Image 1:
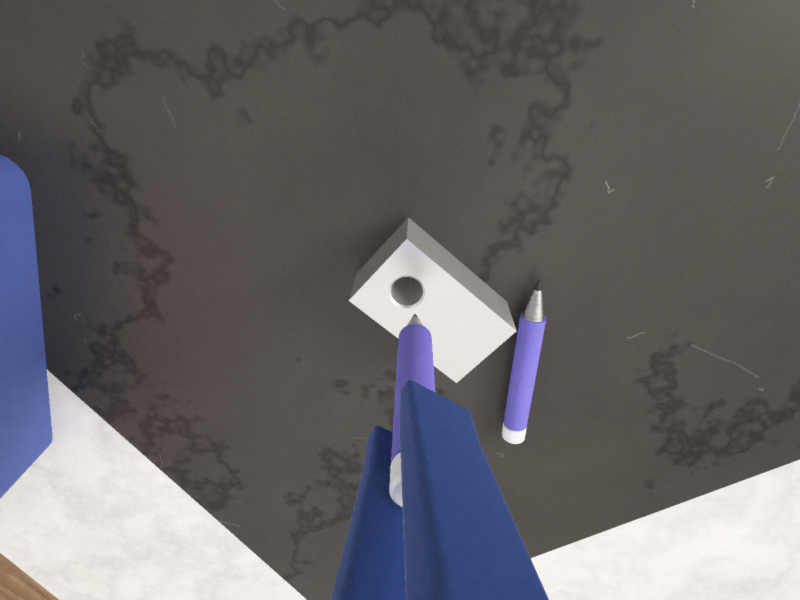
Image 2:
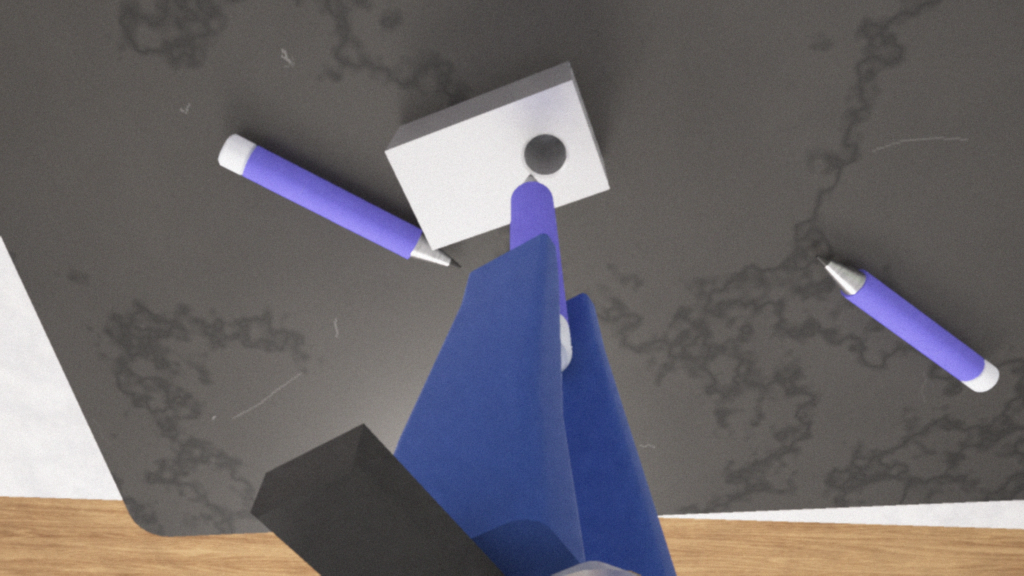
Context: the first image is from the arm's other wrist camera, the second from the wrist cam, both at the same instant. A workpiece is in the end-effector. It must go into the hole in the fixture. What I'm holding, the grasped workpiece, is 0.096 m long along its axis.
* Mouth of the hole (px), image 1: [406, 292]
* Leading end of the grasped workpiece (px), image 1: [415, 315]
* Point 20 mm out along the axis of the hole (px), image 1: [405, 314]
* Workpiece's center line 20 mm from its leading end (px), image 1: [415, 338]
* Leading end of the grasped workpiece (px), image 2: [530, 176]
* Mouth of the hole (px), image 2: [545, 155]
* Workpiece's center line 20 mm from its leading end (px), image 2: [531, 202]
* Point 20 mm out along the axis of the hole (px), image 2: [545, 176]
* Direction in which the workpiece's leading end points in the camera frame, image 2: [0.00, -0.50, 0.86]
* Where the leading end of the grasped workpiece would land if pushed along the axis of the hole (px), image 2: [531, 160]
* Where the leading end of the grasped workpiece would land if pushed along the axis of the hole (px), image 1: [415, 299]
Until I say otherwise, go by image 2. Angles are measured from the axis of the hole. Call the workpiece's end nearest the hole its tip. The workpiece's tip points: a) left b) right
a
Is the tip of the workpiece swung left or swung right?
It's swung left.
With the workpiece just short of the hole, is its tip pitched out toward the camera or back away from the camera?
Out toward the camera
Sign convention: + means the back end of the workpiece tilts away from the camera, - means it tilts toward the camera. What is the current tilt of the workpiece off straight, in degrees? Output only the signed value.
+2
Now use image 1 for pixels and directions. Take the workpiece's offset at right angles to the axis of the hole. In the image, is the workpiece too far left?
No
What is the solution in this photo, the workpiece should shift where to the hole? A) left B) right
A
